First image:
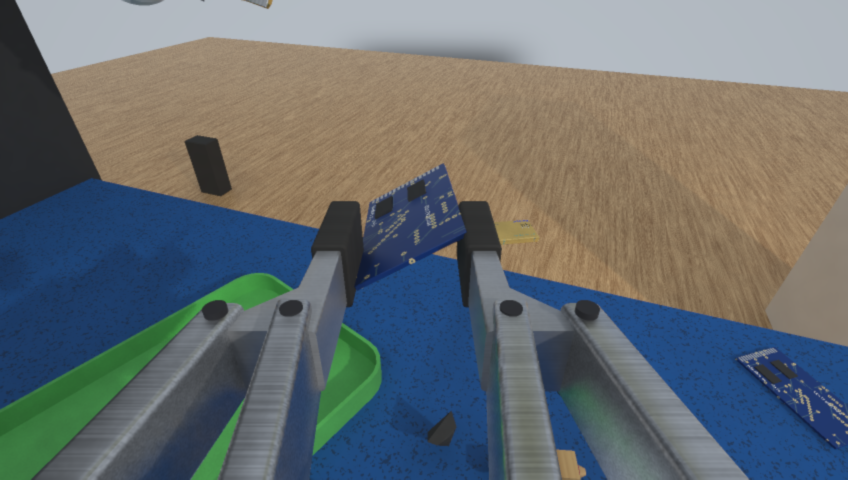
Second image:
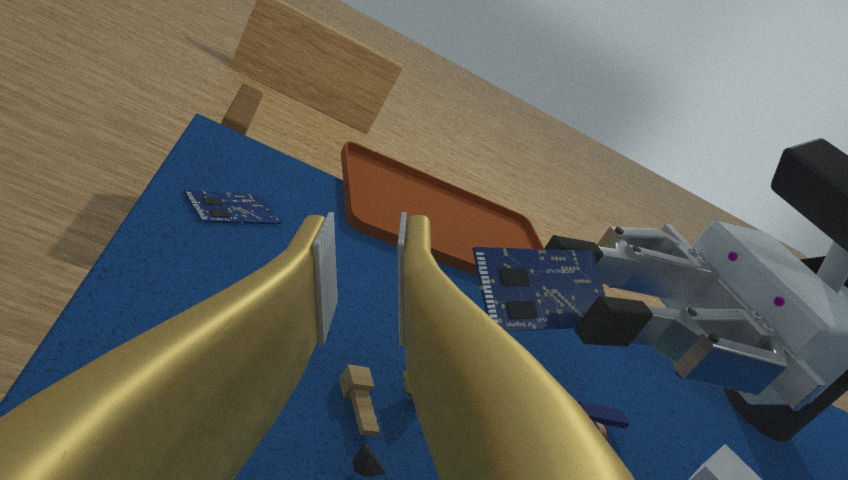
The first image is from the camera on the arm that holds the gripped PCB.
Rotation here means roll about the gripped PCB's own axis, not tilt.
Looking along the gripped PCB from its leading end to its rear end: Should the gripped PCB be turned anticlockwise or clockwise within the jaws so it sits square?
Anticlockwise
